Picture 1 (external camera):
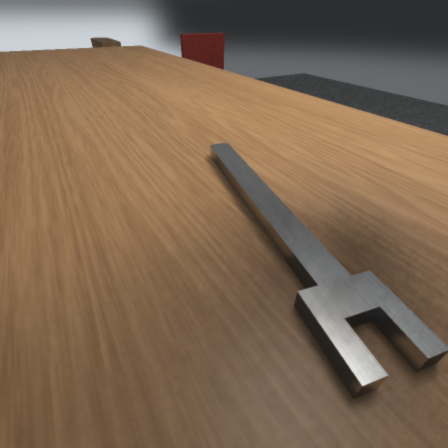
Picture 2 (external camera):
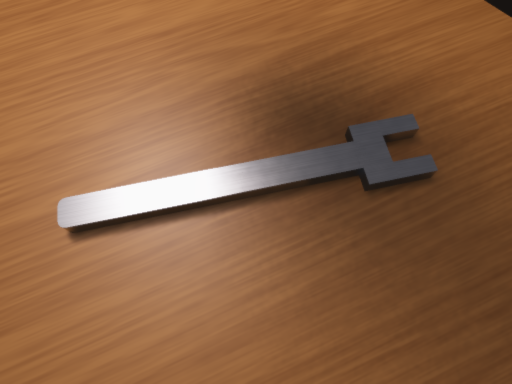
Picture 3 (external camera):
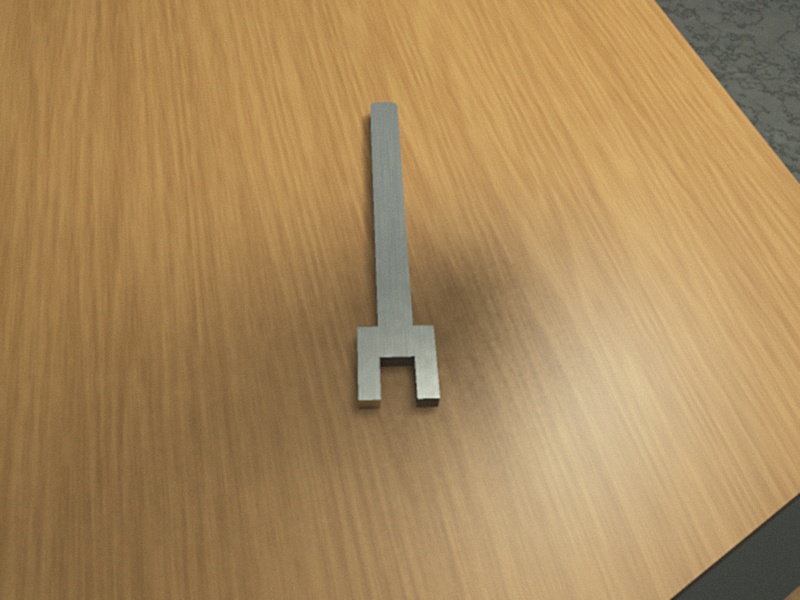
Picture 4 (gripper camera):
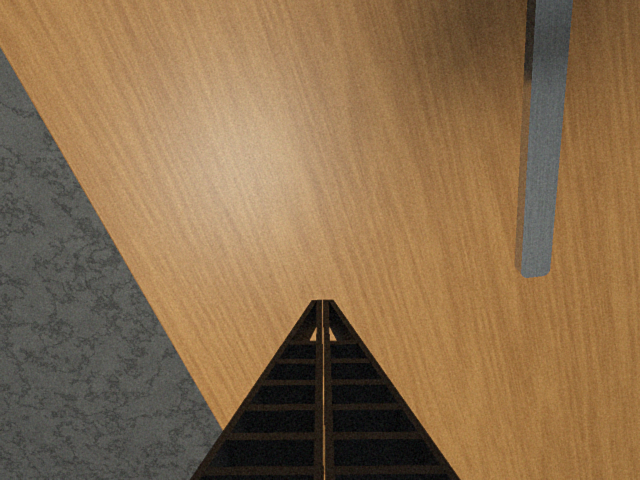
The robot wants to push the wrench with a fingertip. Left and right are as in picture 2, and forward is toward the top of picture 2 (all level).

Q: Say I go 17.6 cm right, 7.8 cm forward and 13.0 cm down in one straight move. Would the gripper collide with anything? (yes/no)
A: no
